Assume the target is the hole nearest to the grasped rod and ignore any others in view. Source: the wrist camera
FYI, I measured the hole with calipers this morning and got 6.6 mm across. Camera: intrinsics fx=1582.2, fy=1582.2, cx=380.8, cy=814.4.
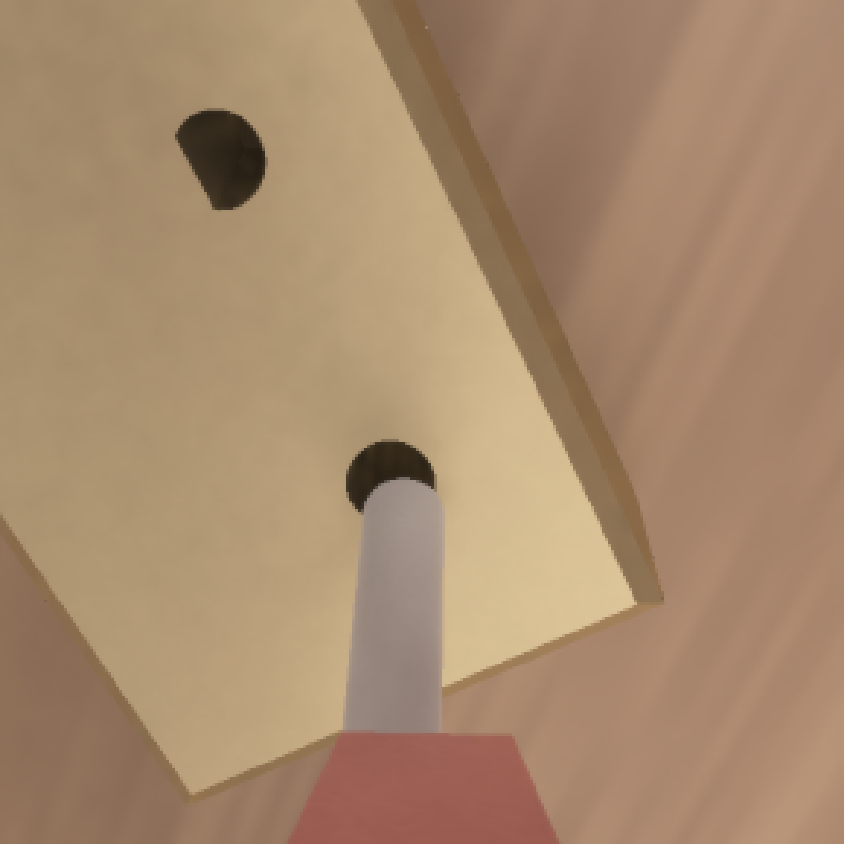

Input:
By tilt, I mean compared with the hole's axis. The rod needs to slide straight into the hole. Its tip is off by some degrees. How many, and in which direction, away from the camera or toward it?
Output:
6 degrees, toward the camera.

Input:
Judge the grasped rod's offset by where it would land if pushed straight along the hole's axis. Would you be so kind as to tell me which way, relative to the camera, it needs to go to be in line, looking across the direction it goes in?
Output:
Toward the camera

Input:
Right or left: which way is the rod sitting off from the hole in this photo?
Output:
right

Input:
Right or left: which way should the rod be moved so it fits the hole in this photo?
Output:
left

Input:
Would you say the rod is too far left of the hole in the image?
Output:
No
